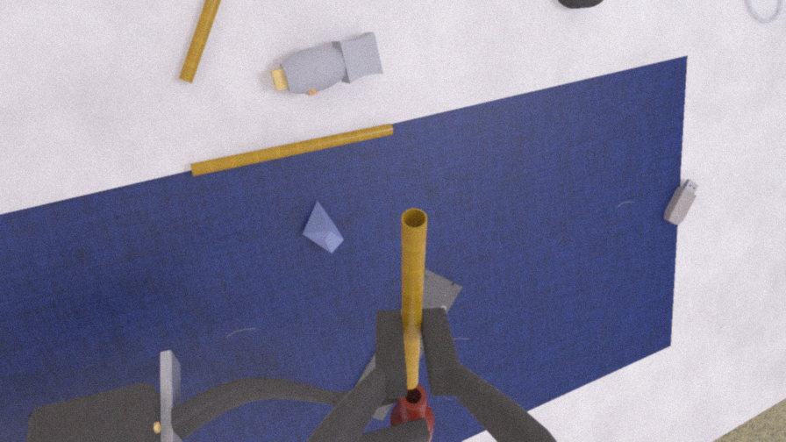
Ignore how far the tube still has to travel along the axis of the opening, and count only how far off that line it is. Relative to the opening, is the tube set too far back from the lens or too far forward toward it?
Too far back from the lens, 1 mm.
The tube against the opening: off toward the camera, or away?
away
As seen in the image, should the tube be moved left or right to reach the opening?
Right
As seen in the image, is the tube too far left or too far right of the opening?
Too far left
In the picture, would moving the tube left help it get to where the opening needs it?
No
